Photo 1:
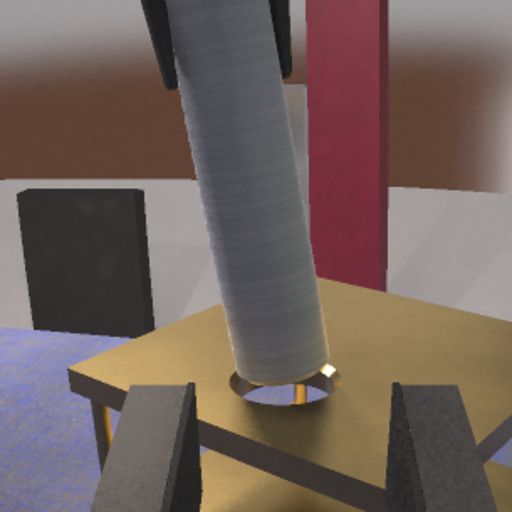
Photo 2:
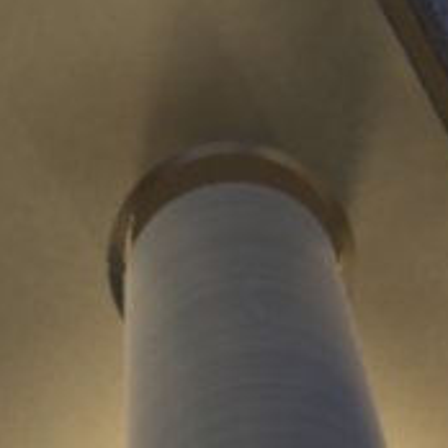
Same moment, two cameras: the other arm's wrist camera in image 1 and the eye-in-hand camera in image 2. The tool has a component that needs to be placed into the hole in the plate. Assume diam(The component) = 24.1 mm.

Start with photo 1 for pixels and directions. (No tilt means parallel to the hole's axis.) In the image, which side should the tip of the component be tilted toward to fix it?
Left

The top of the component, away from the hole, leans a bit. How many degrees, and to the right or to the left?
8° to the left

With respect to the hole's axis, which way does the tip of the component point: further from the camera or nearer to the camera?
Nearer

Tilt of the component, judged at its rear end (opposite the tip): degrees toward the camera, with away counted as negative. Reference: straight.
-2°

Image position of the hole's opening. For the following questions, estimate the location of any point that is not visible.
(285, 379)

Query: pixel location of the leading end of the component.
(284, 369)

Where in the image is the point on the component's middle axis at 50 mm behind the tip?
(248, 177)

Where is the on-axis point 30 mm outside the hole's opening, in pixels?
(281, 267)

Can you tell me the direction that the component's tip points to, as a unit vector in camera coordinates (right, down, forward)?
[0.17, 0.91, 0.38]

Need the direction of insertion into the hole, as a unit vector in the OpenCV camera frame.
[0.02, 0.91, 0.42]

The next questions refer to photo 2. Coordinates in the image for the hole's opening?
(232, 263)

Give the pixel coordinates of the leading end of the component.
(230, 275)

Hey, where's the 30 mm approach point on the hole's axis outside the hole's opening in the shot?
(212, 373)

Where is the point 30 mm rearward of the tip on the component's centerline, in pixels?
(249, 413)

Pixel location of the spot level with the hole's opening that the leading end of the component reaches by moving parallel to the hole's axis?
(232, 266)

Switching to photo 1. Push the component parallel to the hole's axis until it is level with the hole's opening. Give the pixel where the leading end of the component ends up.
(284, 379)

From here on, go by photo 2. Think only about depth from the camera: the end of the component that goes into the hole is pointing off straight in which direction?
Toward the camera
